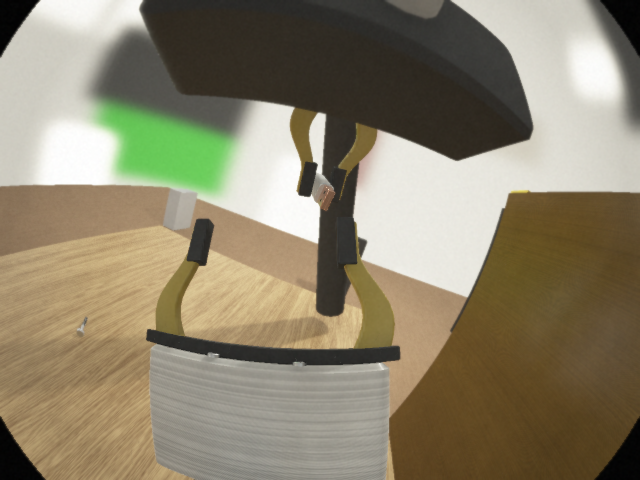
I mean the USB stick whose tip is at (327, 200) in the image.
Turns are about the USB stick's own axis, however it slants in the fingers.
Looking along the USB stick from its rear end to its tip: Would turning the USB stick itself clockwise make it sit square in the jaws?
Yes
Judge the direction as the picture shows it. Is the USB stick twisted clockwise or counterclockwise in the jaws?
Clockwise
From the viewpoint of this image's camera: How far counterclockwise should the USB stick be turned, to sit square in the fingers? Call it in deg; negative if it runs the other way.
12.3
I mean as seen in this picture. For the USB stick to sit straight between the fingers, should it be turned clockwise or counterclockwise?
Counterclockwise
